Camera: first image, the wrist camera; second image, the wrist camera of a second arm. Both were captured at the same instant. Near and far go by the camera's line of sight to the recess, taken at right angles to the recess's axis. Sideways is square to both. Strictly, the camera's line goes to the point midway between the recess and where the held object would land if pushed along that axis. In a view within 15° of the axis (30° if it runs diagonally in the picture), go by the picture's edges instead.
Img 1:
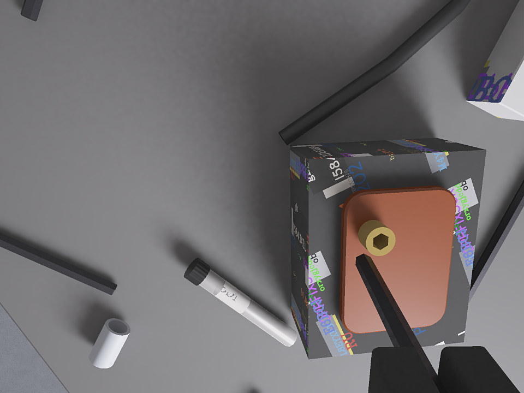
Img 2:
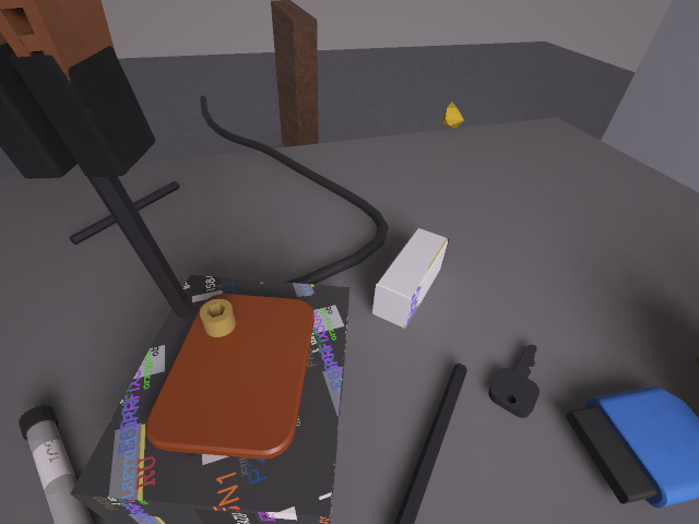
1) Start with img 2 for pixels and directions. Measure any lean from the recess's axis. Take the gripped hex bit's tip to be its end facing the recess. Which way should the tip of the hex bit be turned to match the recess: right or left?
Left
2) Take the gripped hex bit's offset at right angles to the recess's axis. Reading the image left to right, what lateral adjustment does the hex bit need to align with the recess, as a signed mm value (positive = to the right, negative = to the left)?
+9.4 mm
